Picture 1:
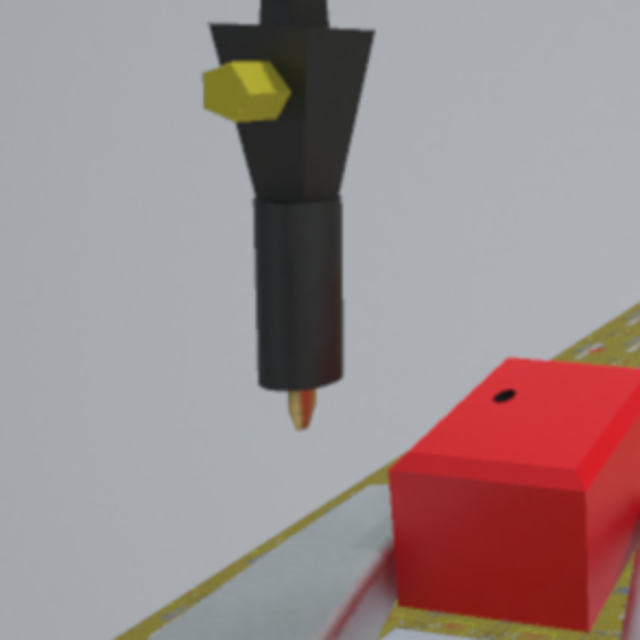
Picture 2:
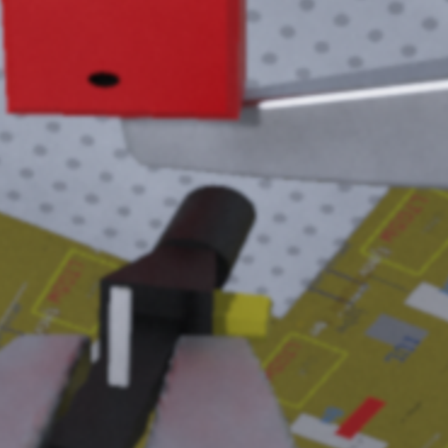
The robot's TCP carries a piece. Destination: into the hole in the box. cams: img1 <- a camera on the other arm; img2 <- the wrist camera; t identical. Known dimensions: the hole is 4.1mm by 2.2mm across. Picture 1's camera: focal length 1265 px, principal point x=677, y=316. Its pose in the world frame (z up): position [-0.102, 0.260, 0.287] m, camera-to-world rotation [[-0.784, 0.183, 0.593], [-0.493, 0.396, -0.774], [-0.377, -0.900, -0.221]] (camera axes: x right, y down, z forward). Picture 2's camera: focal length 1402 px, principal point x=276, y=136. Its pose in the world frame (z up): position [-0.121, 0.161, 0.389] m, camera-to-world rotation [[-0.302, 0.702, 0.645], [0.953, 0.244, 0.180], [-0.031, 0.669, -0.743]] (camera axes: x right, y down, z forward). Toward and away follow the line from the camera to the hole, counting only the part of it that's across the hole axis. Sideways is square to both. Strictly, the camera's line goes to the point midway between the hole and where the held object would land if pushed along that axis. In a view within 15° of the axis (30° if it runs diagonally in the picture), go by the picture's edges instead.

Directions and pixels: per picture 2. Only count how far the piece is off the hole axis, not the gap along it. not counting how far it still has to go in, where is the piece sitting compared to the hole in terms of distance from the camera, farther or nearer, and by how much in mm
farther, 8.7 mm
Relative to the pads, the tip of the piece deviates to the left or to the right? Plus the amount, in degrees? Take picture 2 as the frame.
6° right
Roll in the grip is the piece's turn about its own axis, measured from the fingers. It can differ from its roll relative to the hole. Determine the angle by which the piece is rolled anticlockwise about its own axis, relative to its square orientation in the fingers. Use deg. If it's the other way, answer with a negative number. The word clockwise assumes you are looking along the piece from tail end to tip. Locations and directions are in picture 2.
-4
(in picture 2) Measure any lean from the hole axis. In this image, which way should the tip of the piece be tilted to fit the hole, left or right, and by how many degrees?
Left, 6 degrees
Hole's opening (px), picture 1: x=504, y=396
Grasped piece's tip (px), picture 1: x=302, y=428
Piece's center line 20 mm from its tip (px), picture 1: x=298, y=219
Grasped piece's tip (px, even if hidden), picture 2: x=226, y=198
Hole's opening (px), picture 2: x=103, y=79
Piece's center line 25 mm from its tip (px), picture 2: x=182, y=279
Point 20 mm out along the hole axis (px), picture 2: x=74, y=133
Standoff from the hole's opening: 1.2 mm
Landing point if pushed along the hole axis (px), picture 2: x=226, y=194
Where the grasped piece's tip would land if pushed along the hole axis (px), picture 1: x=303, y=440
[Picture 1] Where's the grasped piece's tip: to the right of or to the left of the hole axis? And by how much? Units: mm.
19.8 mm left
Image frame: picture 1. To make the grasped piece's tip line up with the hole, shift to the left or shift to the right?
Right
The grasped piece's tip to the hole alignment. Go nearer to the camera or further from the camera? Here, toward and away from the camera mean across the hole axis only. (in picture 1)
Further
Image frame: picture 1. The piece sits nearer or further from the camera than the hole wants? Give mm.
Nearer, 7.0 mm.
